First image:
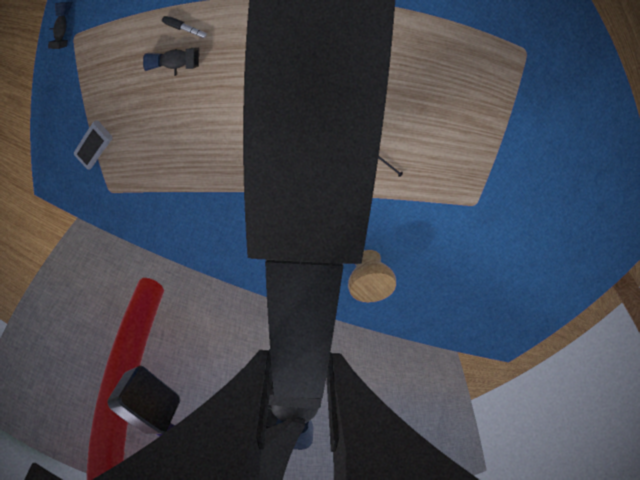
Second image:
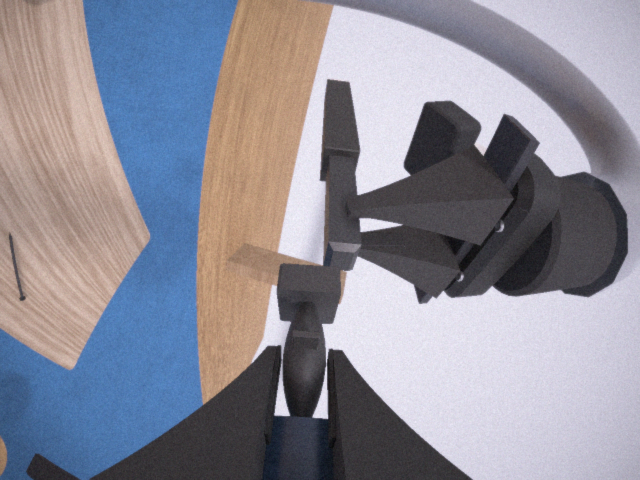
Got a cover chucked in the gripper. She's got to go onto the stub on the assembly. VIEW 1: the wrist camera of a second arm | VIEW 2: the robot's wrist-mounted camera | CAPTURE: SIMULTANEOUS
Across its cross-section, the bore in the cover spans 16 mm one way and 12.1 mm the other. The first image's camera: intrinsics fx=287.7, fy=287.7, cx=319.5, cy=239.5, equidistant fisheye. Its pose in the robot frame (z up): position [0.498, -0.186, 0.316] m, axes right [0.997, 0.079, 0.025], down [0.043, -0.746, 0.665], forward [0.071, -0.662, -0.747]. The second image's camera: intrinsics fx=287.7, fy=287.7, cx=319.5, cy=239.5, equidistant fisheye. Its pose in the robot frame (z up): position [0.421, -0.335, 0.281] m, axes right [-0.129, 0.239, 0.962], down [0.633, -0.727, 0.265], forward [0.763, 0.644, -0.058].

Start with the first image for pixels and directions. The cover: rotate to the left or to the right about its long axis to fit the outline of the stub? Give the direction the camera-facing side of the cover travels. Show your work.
Across its leading end, its midline runs from [266, 374] to [322, 379]
Matched to the stub, that would run from [266, 375] to [322, 378]
So it's rolled about 2° to the left
So: right

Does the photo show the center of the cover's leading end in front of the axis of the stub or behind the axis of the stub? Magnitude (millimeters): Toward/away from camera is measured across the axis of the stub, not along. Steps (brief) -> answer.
The first image: leading end at [294, 377], stub at [298, 386]
The second image: leading end at [309, 283], stub at [341, 261]
Let g be the gap along the axis, d the offset away from the first image's camera, and s the offset to the right in the first image
s ≈ -1.5 mm
In the first image it looks -3.3 mm out along the axis: 0.52 g - 0.86 d - 0.01 s = -3.3
In the second image it looks 6.8 mm out along the axis: 0.81 g - 0.11 d + 0.57 s = 6.8
Solving: g = 10.9 mm, d = 10.4 mm
So: behind, 10.4 mm

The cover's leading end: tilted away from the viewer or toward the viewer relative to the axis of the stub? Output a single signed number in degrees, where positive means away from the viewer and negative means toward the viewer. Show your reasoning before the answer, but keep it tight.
Leading end at [294, 377]
30 mm back along its center line: [294, 411]
If it were straight, that would be at [294, 411]
The difference has a component of 0.0 px toward the viewer
At about 1.89 px/mm, that's 0.0 / 1.89 = 0.0 mm
Its back end leans asin(0.0 / 30) = 0° that way
So: 0
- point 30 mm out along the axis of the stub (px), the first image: [297, 422]
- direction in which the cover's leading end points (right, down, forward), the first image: [0.07, -0.87, -0.49]
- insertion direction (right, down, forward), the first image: [0.07, -0.87, -0.49]
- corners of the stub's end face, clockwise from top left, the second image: [333, 250], [354, 252], [348, 271], [329, 269]
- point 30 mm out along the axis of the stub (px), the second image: [341, 346]
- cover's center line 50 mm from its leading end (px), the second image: [299, 455]
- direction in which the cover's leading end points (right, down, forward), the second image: [0.03, -0.77, 0.64]
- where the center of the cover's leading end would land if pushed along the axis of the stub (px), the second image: [310, 255]
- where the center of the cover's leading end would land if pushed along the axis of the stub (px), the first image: [294, 360]
